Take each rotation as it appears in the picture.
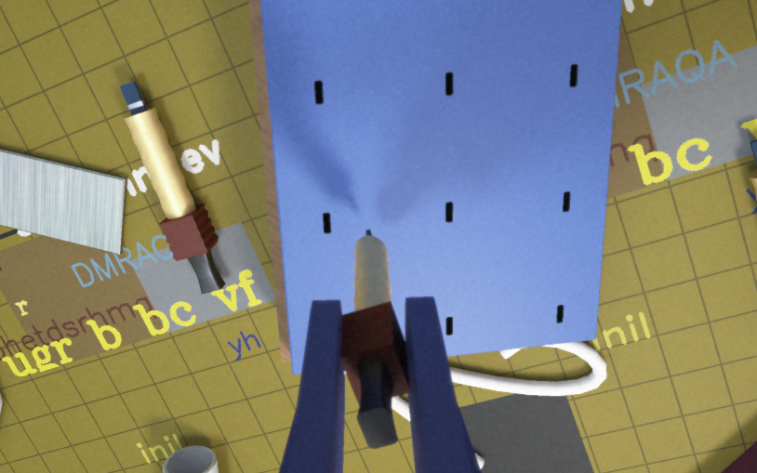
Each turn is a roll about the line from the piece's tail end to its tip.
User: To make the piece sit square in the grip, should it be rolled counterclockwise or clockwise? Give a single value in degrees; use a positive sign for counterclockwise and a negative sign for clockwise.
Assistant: -16
